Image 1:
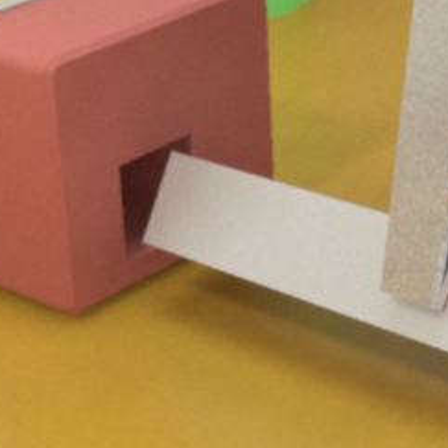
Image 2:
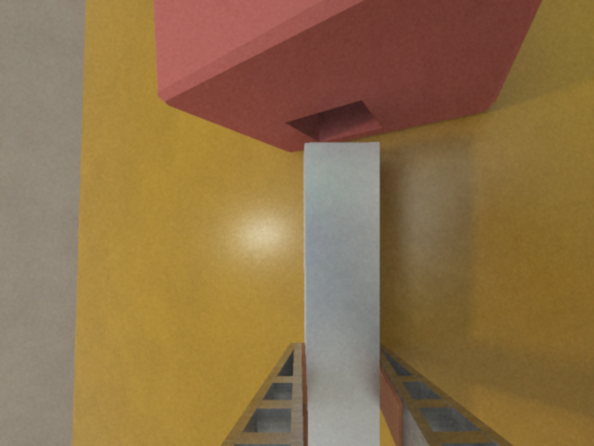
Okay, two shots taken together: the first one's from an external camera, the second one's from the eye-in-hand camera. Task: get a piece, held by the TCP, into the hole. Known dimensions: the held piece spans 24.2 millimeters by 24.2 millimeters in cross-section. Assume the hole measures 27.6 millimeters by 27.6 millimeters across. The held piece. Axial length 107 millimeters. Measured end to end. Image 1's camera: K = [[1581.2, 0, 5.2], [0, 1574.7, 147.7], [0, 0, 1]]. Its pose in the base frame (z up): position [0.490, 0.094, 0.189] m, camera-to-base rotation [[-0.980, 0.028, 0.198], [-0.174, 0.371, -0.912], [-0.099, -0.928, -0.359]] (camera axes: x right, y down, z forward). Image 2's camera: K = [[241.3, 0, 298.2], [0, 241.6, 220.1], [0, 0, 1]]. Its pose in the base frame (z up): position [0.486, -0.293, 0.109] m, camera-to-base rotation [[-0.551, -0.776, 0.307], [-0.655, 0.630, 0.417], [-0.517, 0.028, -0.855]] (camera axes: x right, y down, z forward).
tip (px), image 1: (187, 205)
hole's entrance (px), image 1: (158, 197)
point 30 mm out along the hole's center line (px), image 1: (248, 224)
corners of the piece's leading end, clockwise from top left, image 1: (171, 151), (229, 170), (201, 258), (142, 242)
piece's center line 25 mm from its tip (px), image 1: (261, 229)
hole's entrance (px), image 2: (336, 125)
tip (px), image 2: (336, 152)
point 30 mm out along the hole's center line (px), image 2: (339, 205)
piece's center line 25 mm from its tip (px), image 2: (336, 219)
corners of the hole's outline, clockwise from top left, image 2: (284, 122), (361, 100), (382, 128), (319, 142)
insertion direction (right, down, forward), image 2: [-0.04, -1.00, -0.01]
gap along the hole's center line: 10 mm
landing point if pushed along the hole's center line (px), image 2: (335, 125)
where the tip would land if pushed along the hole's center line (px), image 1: (158, 197)

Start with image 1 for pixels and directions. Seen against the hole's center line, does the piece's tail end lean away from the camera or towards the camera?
towards

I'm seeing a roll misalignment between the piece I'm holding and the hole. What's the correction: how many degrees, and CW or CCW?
31.0° CCW

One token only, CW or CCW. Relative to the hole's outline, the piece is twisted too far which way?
CW
